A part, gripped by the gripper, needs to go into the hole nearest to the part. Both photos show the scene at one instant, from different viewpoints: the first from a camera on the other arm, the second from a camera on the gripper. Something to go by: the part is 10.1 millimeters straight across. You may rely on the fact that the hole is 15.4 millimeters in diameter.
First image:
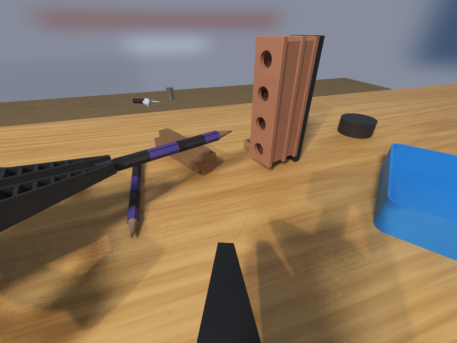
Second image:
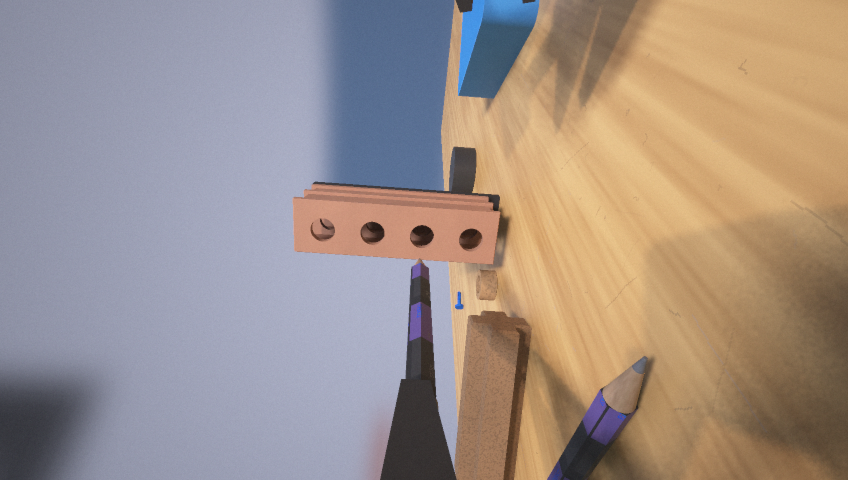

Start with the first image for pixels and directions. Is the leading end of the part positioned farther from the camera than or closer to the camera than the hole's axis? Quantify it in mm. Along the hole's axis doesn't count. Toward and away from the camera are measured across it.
0.6 mm closer
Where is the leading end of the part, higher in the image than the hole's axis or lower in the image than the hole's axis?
higher
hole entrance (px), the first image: [260, 123]
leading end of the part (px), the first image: [231, 131]
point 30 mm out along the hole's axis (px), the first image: [239, 130]
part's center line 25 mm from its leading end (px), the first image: [210, 137]
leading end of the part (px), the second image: [419, 259]
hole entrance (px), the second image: [422, 236]
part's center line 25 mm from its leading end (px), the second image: [419, 278]
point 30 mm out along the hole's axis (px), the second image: [422, 253]
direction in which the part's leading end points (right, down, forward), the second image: [-0.01, -0.32, 0.95]
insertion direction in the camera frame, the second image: [-0.01, -0.32, 0.95]
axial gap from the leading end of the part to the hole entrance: 39.2 mm
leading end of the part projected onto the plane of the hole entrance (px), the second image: [419, 236]
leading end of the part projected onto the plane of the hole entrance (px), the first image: [260, 122]
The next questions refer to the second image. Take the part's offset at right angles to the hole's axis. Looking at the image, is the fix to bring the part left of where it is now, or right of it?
The fix is to bring it right.
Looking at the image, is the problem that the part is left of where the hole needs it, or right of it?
It's left of it.
